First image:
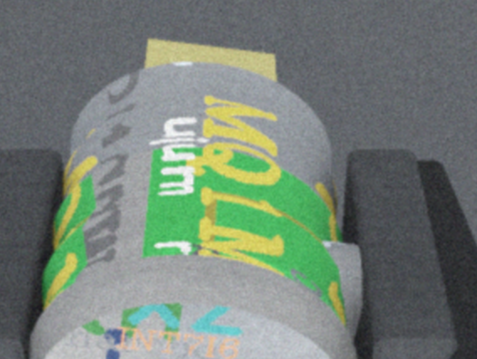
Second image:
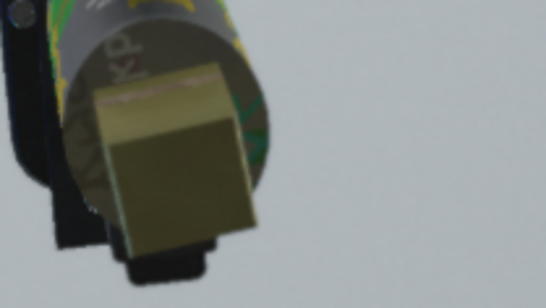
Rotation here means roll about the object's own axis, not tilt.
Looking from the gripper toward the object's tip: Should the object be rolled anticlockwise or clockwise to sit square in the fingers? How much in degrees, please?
8 degrees anticlockwise

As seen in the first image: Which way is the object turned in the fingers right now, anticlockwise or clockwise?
clockwise

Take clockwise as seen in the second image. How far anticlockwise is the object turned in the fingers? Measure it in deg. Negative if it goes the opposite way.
8
